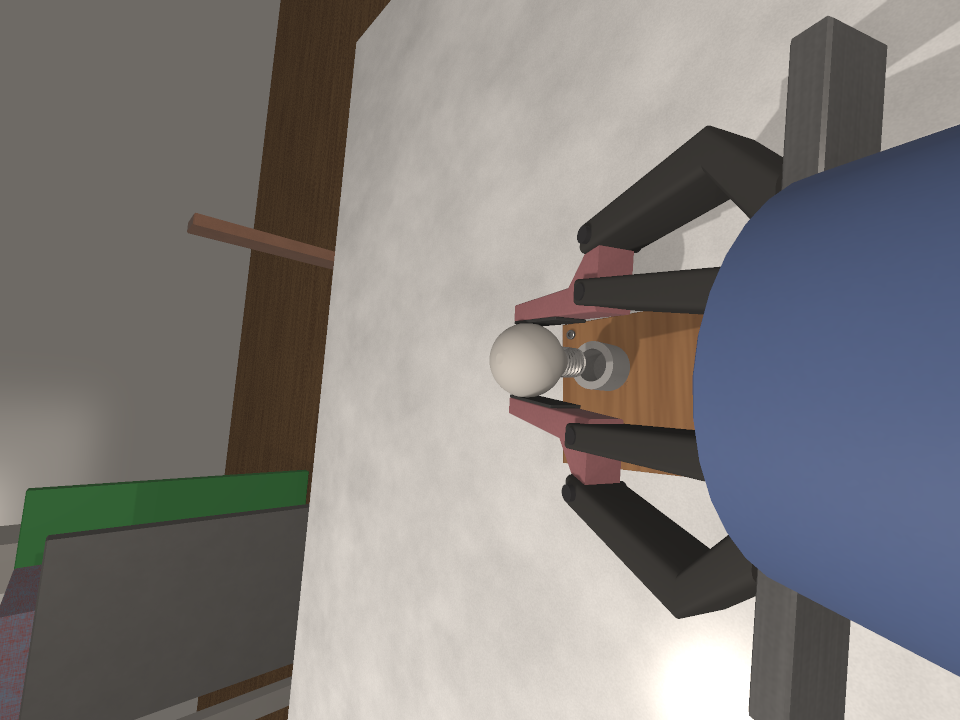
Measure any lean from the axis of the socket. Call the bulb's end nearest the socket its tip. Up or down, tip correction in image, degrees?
Down 4°

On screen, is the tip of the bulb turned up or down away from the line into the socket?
up

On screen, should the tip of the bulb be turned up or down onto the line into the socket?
down
